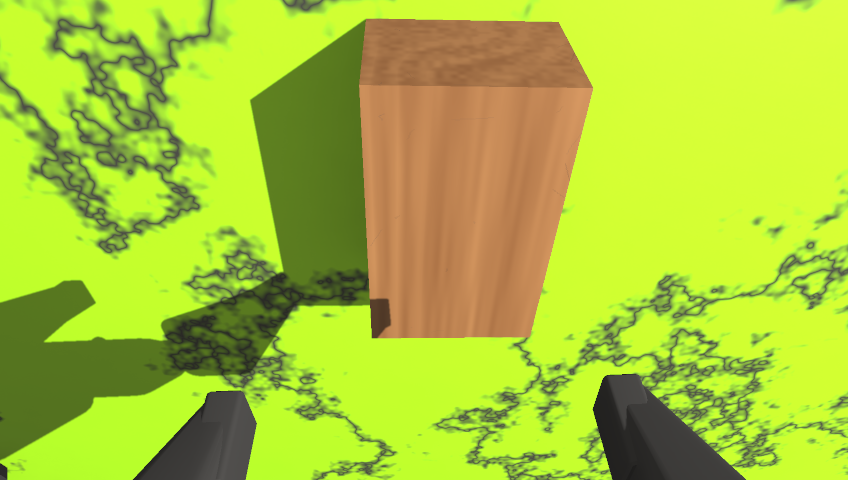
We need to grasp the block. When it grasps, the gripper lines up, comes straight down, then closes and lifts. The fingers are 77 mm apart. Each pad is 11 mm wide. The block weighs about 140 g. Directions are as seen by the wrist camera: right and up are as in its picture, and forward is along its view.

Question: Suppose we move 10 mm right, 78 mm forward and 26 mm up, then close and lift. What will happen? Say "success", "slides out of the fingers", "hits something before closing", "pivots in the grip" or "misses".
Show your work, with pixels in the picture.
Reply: Open fingertips: (345, 269) and (559, 261)
Their height above the table: 25 mm
Way in: clear.
The fingers overlap it by 16 mm from their tips.
Width at the pads: 57 mm
Once gripped, the pads press on it head-on.
Weight: about 140 g
Center of mass: (456, 194), 29 mm horizontally from the middle of where it's gripped
The pads can hold that.
Answer: success

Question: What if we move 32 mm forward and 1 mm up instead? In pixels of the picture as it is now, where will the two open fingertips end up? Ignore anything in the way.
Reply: (286, 367) and (561, 356)

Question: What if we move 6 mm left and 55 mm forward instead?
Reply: (285, 356) and (526, 346)

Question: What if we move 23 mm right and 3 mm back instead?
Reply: (354, 411) and (708, 396)

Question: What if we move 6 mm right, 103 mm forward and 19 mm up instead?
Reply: (342, 285) and (533, 278)
